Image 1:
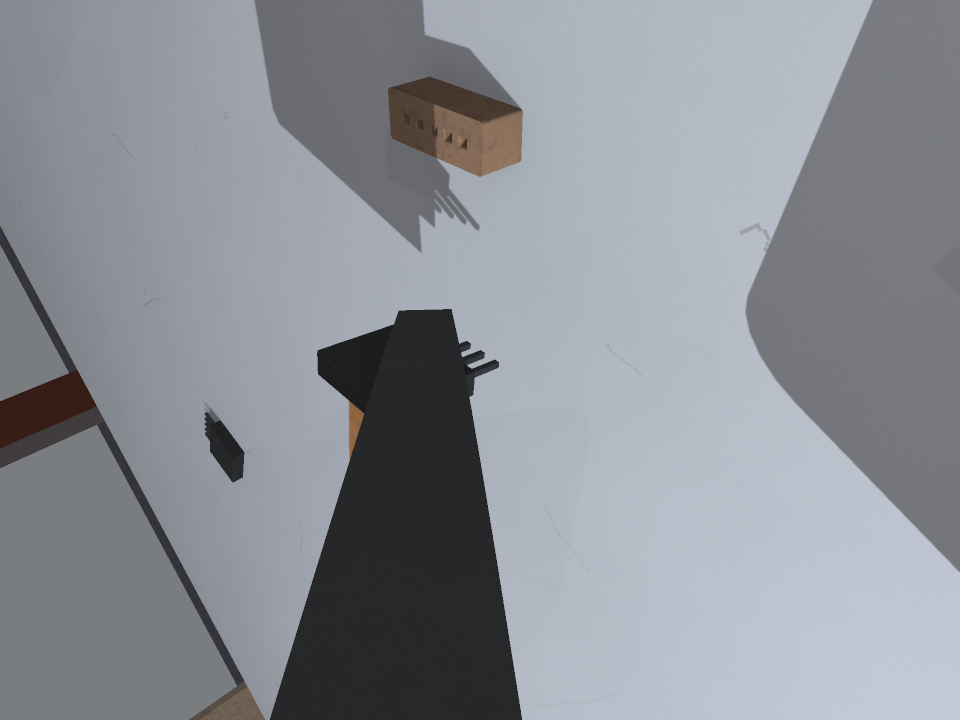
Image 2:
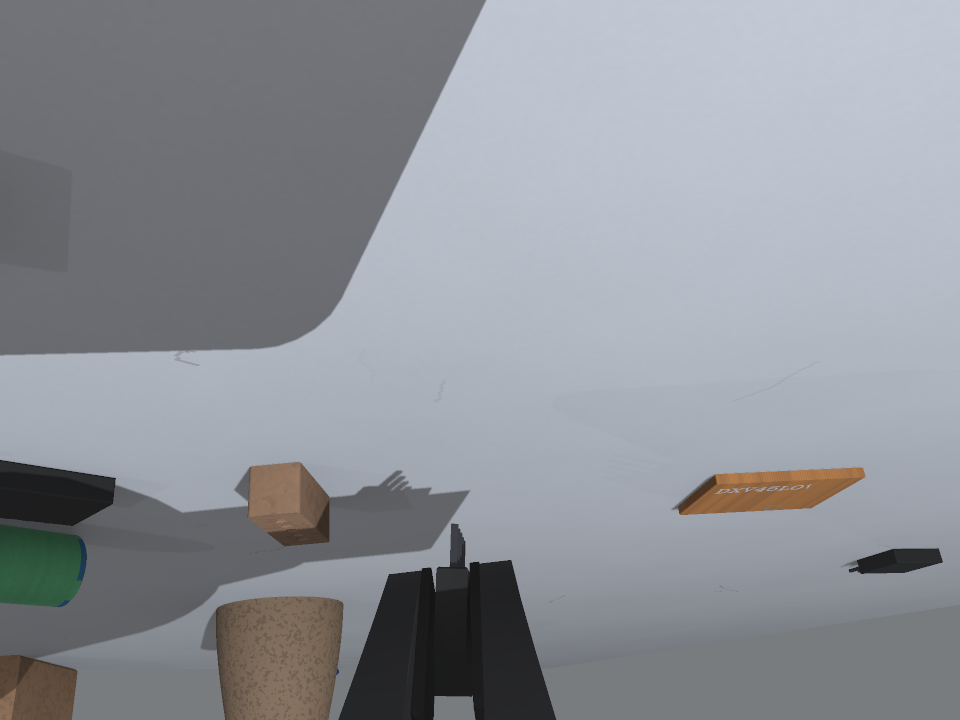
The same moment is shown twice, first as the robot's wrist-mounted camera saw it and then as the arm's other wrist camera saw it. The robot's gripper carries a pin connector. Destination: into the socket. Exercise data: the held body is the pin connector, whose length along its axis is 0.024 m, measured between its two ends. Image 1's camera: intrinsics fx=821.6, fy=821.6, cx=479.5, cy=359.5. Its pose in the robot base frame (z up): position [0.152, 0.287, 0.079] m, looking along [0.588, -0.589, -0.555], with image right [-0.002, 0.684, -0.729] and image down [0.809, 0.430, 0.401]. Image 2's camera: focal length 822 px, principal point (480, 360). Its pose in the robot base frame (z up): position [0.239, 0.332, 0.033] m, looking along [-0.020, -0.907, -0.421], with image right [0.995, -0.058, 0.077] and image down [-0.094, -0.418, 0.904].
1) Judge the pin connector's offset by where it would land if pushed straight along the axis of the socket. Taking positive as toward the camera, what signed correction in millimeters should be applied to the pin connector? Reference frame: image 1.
+4.7 mm
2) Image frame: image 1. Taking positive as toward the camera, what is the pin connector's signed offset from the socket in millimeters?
-4.7 mm
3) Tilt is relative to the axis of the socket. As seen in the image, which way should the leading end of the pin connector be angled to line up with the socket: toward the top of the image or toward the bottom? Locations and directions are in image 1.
top
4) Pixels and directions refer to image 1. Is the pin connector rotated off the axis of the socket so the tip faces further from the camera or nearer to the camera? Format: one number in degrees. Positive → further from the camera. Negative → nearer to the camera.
1
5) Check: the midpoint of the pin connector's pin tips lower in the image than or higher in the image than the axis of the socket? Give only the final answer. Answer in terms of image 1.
Lower
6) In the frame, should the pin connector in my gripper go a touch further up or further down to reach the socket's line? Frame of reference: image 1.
up
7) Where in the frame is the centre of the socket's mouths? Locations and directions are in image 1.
(433, 130)
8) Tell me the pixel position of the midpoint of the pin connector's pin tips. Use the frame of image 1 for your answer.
(468, 344)
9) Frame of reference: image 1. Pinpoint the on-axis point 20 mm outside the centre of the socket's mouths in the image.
(329, 164)
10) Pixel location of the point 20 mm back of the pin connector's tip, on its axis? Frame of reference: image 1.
(368, 383)
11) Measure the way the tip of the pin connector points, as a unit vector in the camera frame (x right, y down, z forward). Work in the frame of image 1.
[0.75, -0.30, 0.59]
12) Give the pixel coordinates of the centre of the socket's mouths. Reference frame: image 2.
(291, 530)
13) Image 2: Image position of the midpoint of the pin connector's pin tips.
(458, 533)
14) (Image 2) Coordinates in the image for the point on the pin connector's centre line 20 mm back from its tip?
(454, 670)
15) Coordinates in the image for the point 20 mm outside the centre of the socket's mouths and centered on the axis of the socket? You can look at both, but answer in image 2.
(289, 649)
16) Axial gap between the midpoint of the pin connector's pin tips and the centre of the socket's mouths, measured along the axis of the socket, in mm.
6.8 mm
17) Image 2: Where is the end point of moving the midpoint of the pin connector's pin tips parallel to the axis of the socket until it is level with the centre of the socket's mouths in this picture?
(455, 490)
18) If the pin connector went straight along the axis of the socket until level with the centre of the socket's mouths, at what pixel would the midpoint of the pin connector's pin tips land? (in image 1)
(498, 329)
